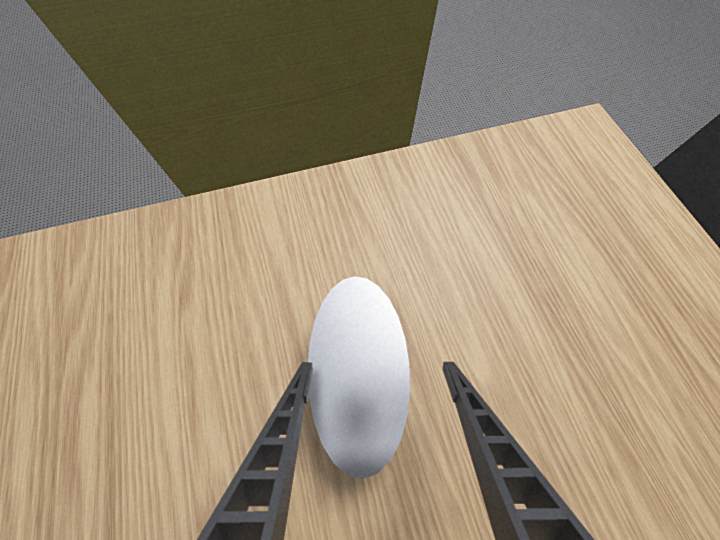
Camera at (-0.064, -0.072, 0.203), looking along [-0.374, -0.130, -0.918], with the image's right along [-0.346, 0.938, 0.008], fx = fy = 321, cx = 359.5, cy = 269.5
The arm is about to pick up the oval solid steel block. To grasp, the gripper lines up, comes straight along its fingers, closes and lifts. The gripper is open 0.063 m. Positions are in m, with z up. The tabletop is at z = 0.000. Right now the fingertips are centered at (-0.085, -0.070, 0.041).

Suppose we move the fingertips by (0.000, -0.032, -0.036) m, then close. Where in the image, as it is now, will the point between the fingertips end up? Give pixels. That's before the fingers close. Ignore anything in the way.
(323, 353)

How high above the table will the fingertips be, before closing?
0.005 m

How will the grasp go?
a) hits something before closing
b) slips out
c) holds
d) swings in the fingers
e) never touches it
a
